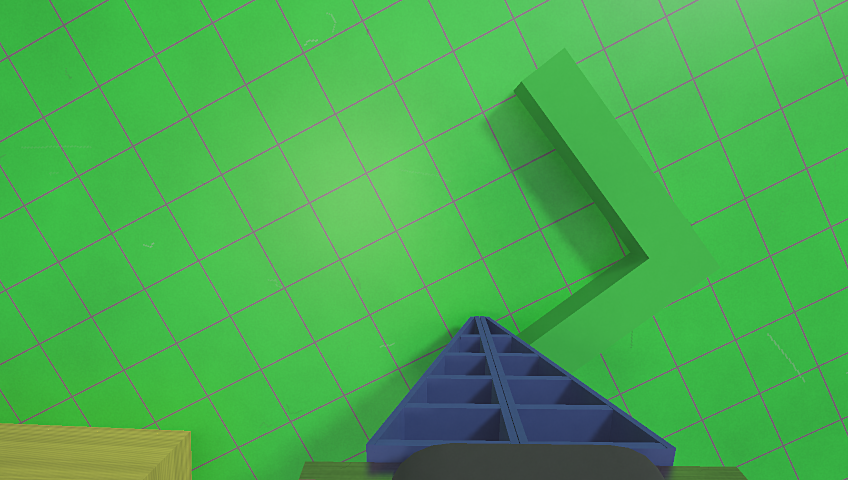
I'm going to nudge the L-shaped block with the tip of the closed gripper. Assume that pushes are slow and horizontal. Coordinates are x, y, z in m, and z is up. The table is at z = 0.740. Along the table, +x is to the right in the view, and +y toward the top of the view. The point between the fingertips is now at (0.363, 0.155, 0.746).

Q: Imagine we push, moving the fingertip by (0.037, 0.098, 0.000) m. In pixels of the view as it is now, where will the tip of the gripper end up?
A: (584, 70)

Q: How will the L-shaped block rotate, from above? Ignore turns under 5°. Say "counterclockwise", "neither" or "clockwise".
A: clockwise
